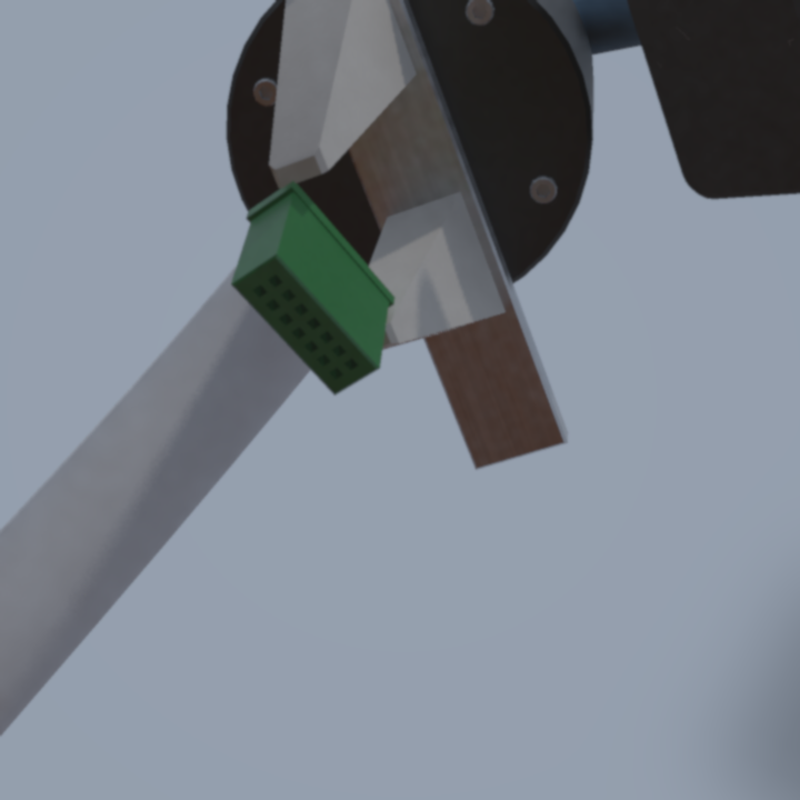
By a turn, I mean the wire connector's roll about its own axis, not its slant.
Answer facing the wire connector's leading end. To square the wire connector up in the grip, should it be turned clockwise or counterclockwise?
Clockwise
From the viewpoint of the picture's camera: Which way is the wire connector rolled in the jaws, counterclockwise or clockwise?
Counterclockwise
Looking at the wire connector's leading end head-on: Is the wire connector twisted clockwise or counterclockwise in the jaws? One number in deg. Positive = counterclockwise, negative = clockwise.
15
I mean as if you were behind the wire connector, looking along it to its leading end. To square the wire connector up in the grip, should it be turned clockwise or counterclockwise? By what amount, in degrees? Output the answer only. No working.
Counterclockwise, 15°
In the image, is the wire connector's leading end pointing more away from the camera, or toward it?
Toward
